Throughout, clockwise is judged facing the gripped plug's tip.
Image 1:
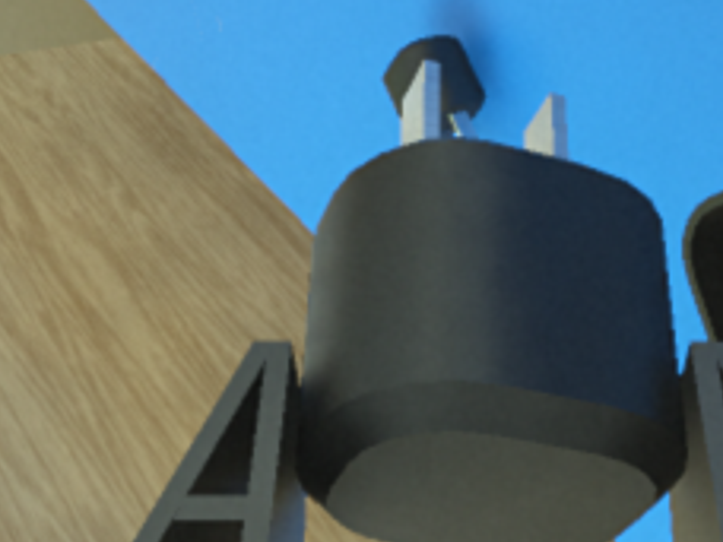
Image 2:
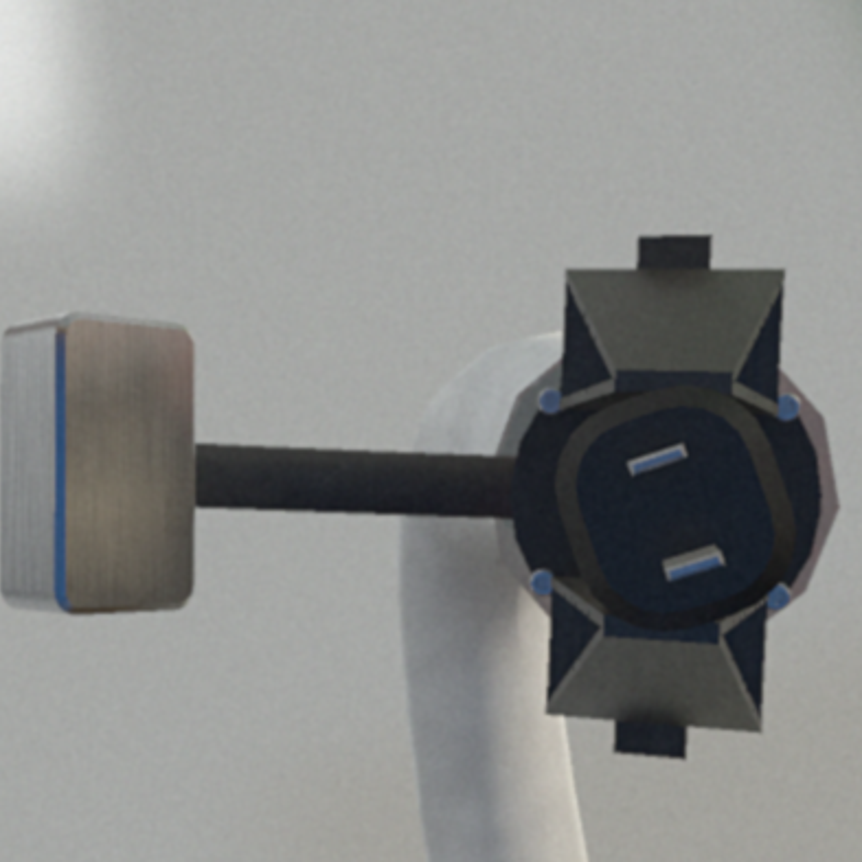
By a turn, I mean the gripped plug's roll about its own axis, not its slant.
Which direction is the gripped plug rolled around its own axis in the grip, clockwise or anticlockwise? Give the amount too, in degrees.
21° anticlockwise
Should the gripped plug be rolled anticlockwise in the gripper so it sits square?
no
